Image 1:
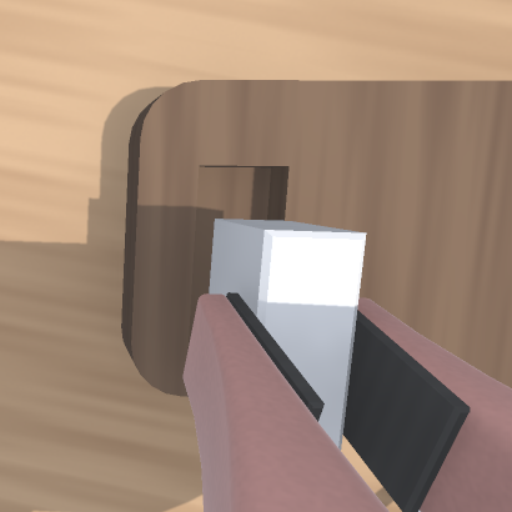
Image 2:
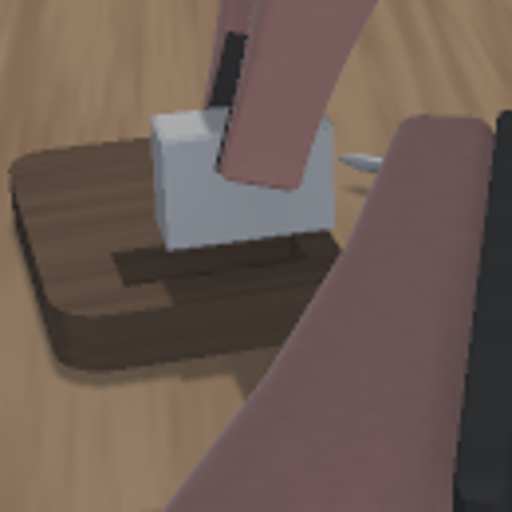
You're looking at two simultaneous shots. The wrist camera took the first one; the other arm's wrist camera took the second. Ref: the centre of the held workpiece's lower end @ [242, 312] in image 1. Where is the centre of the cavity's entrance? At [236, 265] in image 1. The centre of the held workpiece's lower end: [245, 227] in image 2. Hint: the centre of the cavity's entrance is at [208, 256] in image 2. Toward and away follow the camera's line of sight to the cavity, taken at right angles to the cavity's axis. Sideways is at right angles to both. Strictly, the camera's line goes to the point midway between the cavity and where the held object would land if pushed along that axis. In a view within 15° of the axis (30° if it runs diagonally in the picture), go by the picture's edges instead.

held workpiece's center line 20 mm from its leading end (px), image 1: [296, 351]
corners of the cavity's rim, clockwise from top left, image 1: [199, 165], [289, 166], [273, 362], [187, 359]
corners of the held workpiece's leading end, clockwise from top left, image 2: [161, 225], [315, 205], [329, 229], [171, 251]
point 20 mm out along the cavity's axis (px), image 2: [202, 156]
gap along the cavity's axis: 5.0 mm
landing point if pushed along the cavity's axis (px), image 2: [246, 252]
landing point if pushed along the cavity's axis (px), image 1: [231, 305]
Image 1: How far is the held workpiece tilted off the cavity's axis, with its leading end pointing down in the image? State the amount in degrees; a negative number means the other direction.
-1
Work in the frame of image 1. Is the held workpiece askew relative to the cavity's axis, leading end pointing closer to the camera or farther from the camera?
farther
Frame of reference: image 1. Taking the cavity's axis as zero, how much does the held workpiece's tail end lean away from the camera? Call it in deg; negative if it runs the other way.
-3
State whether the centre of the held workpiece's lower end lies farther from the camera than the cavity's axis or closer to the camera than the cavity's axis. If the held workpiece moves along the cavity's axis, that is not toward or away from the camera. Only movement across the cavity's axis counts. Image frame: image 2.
farther
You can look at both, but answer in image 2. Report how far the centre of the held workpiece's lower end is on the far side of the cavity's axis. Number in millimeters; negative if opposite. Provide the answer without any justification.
0.9
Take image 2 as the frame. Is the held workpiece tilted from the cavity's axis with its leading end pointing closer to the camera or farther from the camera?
farther
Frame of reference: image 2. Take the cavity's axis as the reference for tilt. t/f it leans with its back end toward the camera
true
